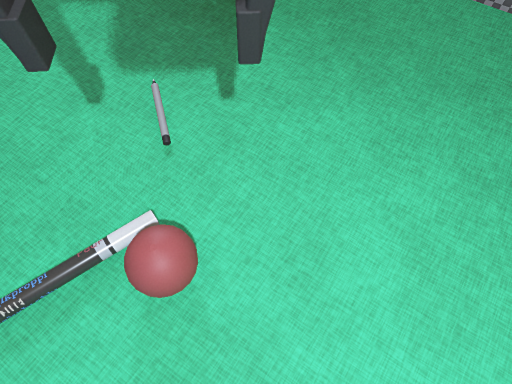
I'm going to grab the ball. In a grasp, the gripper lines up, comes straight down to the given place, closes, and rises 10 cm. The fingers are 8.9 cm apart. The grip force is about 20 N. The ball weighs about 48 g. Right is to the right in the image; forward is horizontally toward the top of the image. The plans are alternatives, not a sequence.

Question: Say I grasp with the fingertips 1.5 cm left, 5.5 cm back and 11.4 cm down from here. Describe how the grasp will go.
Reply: The fingers miss it, and close on air.

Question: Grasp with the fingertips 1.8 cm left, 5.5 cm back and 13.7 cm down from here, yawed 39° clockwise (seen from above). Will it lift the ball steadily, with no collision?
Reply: Yes

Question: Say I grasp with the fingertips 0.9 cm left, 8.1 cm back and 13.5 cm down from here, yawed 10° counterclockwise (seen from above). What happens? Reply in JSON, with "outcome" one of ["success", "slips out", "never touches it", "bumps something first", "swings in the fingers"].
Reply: {"outcome": "slips out"}

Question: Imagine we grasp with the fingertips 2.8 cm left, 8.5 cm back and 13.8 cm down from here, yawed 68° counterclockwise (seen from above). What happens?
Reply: A finger hits the ball on the way in.

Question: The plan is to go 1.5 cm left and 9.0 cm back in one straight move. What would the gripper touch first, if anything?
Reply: Nothing

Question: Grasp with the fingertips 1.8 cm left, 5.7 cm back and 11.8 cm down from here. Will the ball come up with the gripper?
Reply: No

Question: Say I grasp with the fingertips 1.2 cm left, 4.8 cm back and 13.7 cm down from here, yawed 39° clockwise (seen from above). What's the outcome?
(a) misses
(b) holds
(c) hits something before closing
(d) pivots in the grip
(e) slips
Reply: b

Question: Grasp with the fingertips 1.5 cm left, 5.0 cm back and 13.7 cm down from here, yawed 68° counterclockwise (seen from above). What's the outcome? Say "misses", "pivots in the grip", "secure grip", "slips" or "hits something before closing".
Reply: secure grip

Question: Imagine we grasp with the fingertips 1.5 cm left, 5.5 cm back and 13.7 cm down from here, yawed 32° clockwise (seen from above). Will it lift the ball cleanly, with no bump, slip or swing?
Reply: Yes

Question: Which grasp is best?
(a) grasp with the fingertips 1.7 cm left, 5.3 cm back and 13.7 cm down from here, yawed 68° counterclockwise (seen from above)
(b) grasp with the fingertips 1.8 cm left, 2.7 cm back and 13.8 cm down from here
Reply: (a)

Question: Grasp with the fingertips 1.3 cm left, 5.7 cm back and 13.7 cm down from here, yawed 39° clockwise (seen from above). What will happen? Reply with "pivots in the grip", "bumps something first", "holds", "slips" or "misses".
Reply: holds
